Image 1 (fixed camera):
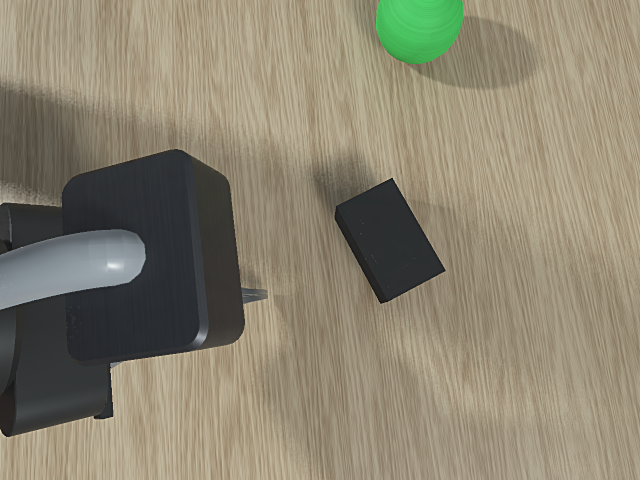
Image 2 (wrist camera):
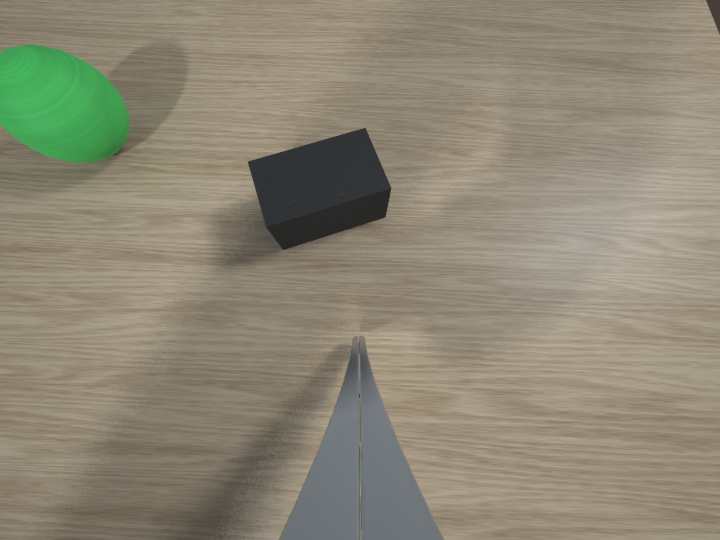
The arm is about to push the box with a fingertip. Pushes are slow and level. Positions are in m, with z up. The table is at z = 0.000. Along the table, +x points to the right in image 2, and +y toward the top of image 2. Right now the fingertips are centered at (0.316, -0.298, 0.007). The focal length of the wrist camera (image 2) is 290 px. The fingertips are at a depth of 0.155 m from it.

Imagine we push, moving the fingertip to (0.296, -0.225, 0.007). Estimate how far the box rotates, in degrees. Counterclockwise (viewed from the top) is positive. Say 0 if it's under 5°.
0

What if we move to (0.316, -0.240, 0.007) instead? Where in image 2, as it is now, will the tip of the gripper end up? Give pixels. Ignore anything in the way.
(359, 237)
